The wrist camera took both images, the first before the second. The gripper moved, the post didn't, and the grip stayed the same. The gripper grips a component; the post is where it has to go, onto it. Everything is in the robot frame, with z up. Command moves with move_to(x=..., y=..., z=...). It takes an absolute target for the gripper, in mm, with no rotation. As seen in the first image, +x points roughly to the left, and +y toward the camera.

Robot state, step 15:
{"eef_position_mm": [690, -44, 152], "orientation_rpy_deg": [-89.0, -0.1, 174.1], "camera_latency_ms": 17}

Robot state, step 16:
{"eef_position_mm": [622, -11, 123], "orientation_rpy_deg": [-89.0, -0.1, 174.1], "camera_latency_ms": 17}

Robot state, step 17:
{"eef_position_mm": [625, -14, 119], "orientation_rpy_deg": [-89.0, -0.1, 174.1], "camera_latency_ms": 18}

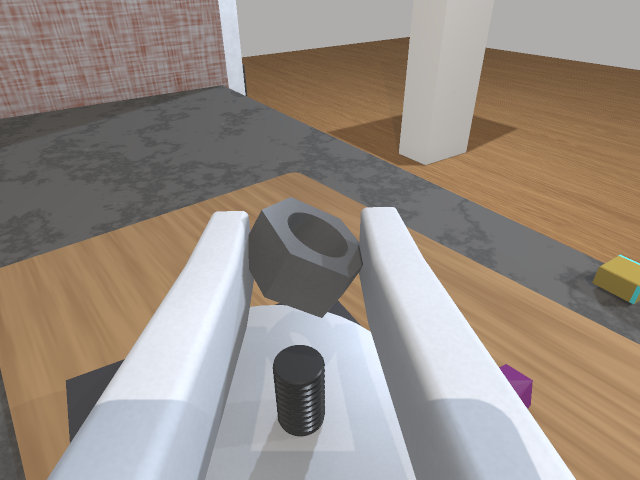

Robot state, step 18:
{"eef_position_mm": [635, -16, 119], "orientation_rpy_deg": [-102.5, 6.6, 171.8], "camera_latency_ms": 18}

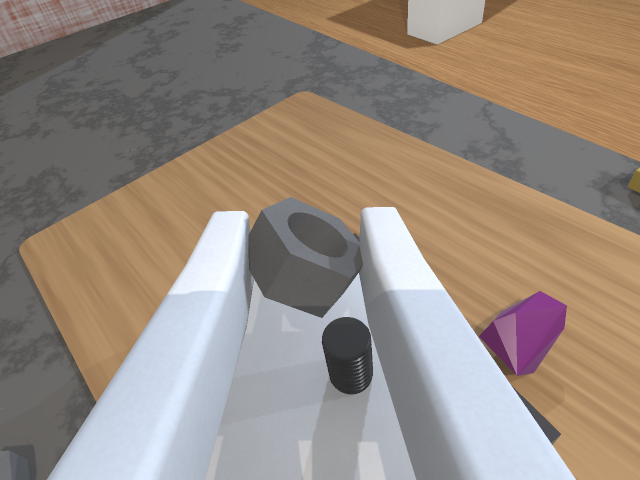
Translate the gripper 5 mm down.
move_to(x=635, y=-16, z=114)
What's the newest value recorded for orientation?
[-102.5, 6.6, 171.8]
